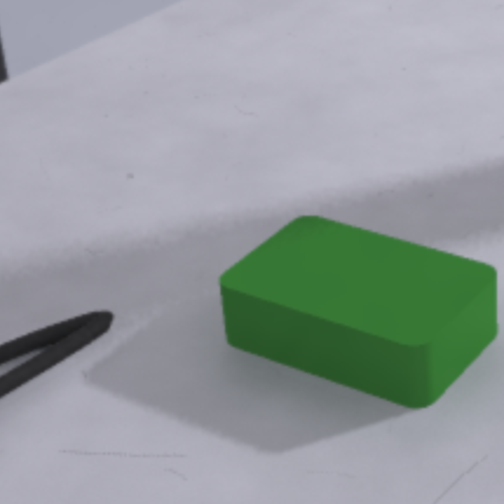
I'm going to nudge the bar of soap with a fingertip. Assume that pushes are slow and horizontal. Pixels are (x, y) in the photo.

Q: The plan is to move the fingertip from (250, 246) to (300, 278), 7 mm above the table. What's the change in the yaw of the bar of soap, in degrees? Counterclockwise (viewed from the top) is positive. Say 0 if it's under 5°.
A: 0
